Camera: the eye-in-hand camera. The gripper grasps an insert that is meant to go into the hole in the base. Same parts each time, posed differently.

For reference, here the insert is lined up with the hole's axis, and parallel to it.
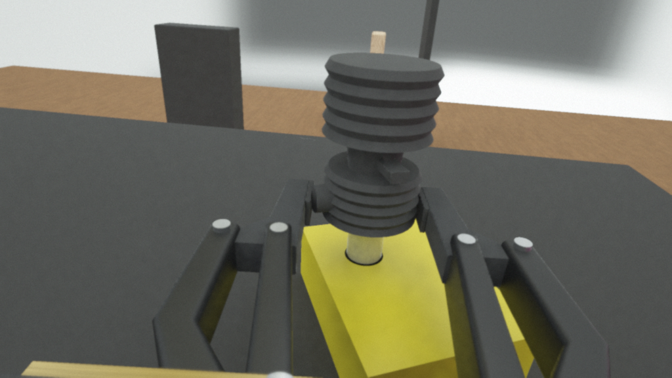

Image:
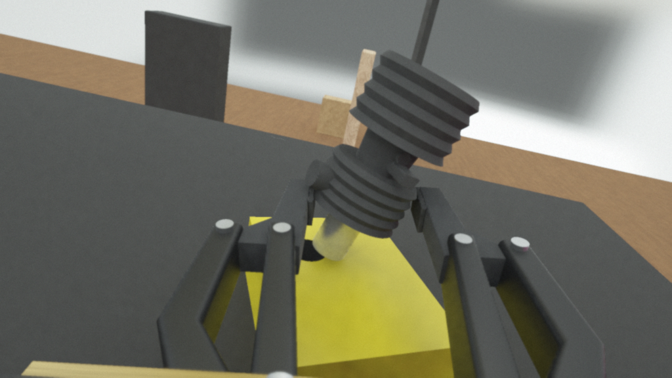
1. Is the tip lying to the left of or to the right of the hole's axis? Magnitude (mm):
Right, 7.2 mm
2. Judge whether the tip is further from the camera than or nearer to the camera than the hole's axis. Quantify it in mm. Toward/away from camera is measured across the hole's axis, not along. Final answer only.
Nearer, 0.4 mm

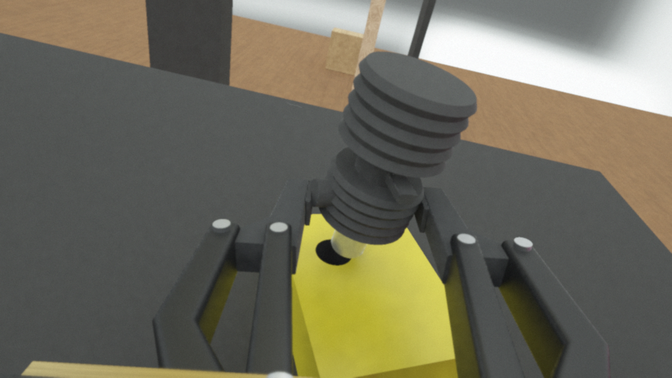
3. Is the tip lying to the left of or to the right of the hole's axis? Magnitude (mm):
Right, 4.3 mm
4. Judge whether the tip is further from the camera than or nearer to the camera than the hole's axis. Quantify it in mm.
Further, 0.9 mm
